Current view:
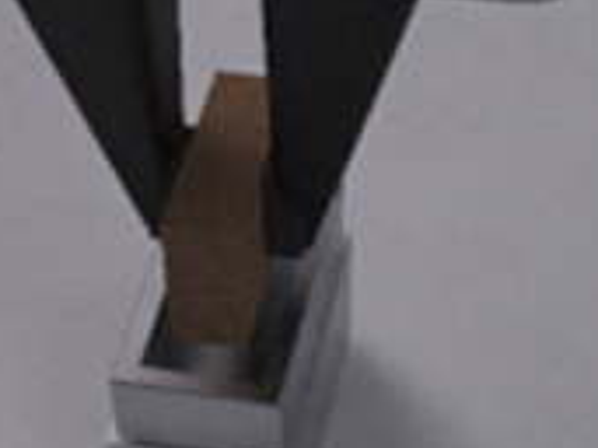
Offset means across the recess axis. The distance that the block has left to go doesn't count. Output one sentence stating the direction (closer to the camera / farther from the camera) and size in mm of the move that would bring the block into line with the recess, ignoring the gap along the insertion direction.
Move it 2.4 mm closer to the camera.

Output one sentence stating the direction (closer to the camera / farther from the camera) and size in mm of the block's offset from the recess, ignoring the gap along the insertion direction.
The block is 2.4 mm farther from the camera.
